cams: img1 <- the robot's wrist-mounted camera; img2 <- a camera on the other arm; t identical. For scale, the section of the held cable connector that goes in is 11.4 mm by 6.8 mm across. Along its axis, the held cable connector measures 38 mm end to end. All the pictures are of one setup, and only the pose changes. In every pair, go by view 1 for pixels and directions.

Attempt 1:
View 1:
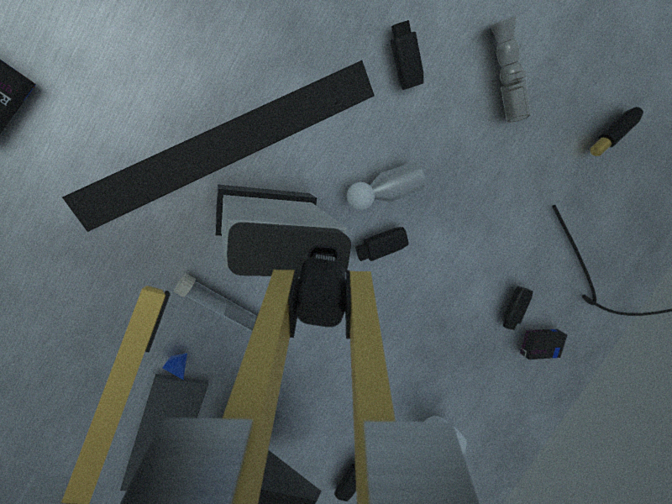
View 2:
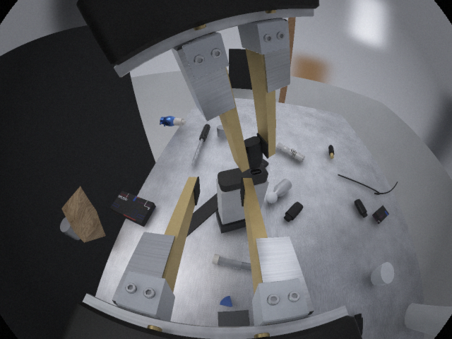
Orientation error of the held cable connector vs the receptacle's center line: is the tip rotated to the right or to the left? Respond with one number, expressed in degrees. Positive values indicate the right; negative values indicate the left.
17

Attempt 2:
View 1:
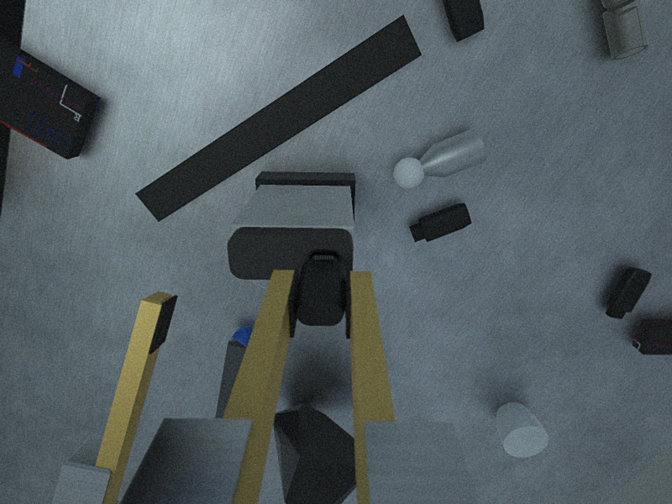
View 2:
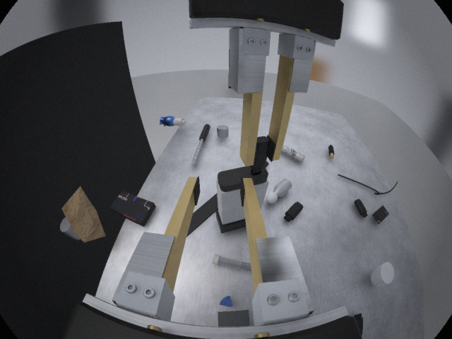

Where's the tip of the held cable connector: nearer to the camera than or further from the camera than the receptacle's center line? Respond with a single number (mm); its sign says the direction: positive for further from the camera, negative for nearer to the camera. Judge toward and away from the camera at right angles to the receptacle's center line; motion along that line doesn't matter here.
0.0

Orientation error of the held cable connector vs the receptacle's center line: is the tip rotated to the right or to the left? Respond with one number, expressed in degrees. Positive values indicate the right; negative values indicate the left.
0

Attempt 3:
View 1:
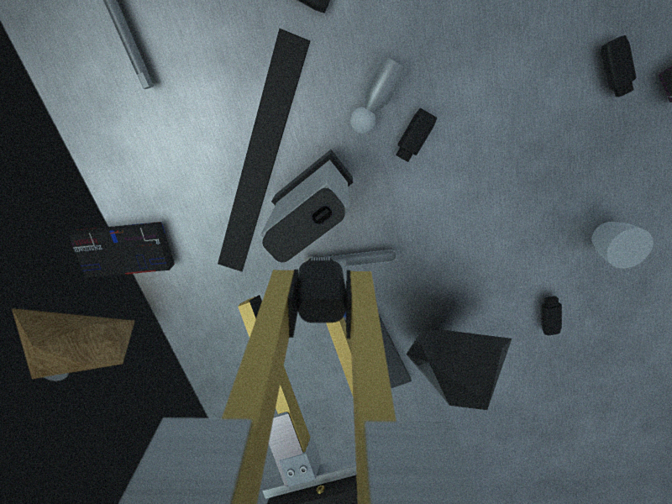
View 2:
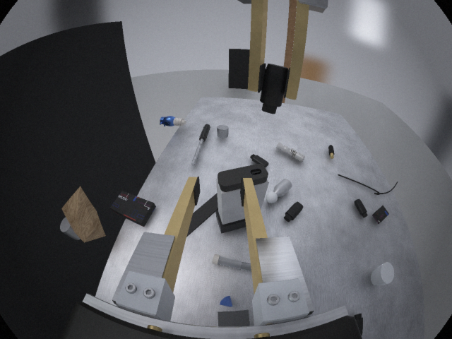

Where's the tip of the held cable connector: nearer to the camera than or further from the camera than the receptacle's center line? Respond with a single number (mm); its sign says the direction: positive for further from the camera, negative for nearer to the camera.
-1.9

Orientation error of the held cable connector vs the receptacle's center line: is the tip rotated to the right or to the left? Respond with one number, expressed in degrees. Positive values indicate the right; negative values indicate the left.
-3

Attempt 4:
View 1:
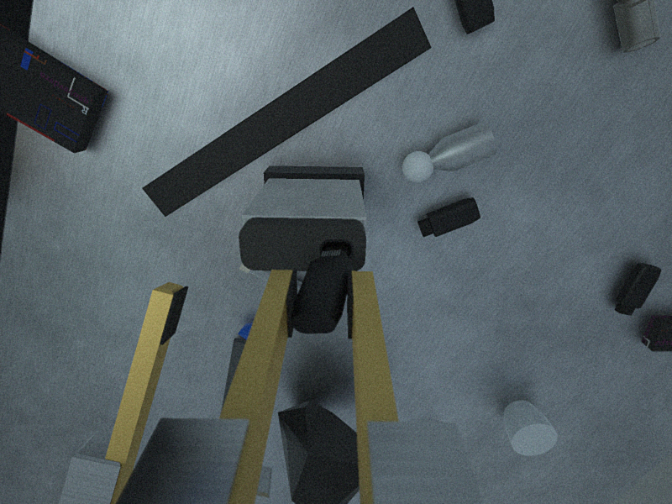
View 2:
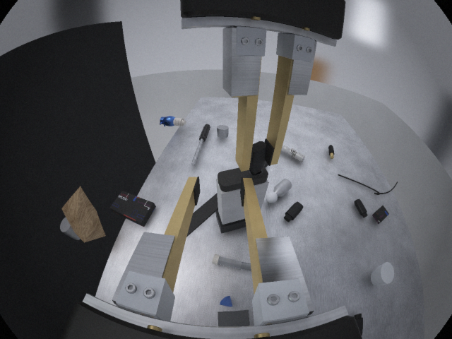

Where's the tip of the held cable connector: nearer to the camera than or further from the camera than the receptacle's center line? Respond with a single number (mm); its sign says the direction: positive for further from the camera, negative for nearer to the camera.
1.4

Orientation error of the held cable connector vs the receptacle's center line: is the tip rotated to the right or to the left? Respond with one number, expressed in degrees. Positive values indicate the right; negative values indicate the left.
9

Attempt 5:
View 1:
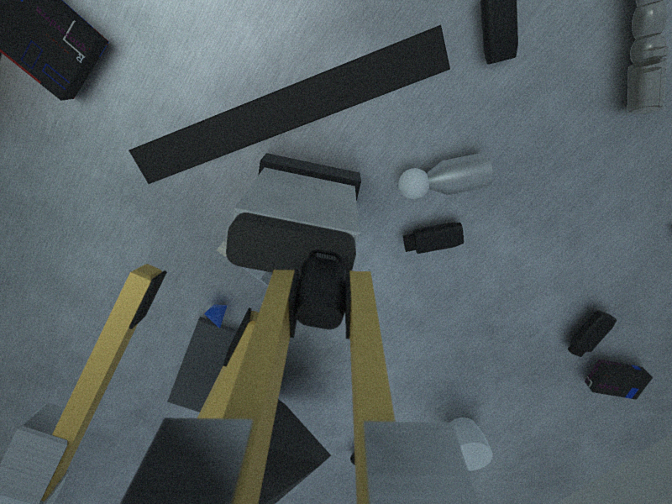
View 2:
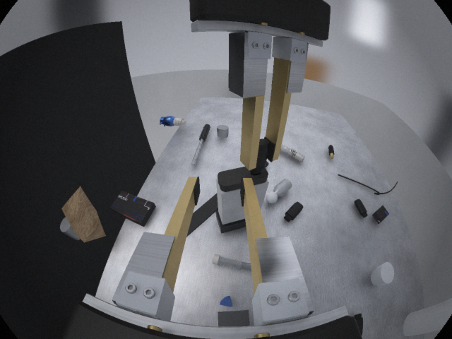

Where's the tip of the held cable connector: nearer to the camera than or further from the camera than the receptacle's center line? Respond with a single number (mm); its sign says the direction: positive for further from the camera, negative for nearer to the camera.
0.0

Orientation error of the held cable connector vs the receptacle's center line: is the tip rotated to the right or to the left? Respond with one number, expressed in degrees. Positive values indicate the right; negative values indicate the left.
0

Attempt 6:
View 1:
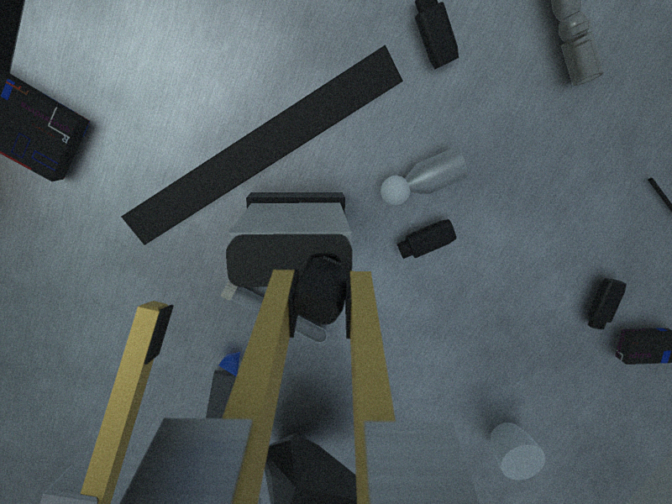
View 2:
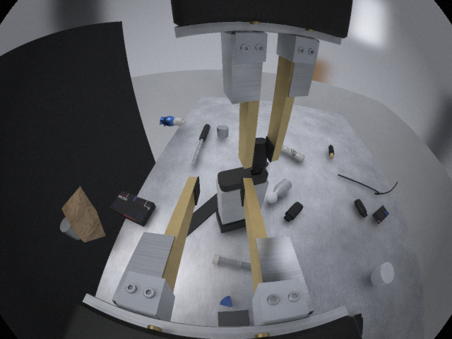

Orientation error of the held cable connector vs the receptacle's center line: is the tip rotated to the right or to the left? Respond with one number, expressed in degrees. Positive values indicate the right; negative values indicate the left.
9
